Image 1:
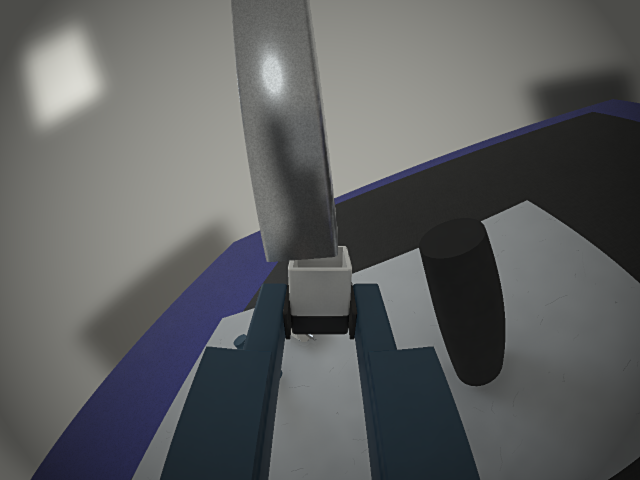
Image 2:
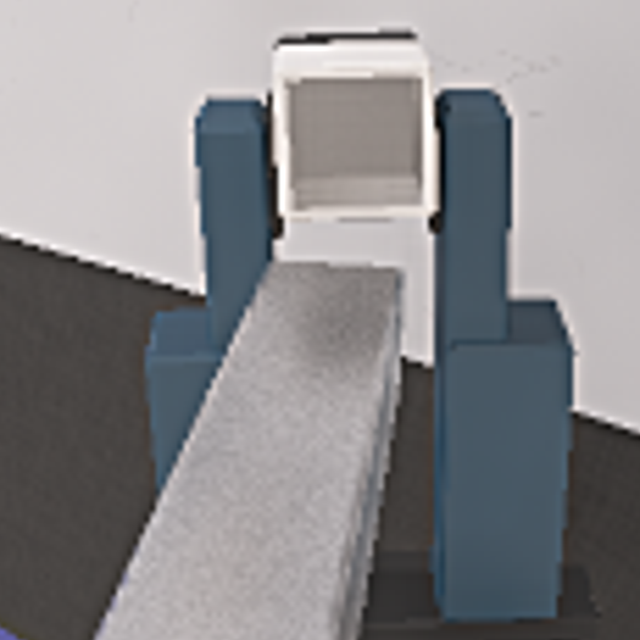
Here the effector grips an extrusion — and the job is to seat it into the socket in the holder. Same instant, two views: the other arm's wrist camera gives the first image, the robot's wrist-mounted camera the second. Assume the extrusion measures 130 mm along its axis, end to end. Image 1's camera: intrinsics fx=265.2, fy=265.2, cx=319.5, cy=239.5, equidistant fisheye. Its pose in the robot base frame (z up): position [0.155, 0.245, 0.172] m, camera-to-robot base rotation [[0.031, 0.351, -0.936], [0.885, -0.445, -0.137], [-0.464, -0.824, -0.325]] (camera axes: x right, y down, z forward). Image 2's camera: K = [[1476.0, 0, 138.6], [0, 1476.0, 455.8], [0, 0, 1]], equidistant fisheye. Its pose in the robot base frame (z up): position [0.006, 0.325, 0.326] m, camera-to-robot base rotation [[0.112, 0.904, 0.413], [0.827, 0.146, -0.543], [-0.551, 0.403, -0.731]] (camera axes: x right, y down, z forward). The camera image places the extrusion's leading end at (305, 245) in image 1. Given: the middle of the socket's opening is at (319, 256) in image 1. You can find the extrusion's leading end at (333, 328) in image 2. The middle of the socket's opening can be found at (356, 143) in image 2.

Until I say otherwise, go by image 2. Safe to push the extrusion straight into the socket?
Not yet. Swing the extrusion's back end 6.7 degrees right, pivoting on its leading end. Turn it 3.5 degrees counterclockwise, as seen from its back end. Shift the extrusion 0.0059 m right and 0.0240 m towards the camera. Then guide it straight in.
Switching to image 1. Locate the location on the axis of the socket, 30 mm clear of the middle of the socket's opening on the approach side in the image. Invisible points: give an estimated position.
(319, 182)
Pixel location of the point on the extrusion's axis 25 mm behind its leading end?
(293, 162)
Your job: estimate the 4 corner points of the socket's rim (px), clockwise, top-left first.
(297, 247), (342, 247), (347, 267), (292, 267)
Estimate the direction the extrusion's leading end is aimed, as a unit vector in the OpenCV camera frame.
[0.12, 0.93, 0.34]
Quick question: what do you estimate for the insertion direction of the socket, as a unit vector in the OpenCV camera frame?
[0.00, 0.94, 0.35]
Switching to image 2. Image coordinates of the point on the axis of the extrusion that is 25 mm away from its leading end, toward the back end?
(315, 393)
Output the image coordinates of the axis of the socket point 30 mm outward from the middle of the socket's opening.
(364, 194)
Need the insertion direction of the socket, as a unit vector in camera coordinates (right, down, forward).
[0.10, -0.42, 0.90]
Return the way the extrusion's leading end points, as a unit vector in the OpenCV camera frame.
[0.22, -0.42, 0.88]
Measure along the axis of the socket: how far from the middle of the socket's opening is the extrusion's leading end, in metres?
0.0144 m
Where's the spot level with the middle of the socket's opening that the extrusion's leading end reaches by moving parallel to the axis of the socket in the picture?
(332, 296)
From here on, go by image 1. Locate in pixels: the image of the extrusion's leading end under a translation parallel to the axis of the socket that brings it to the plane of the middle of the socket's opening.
(306, 286)
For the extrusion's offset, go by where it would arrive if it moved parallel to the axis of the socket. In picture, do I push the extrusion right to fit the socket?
Yes
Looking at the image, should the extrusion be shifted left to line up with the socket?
No
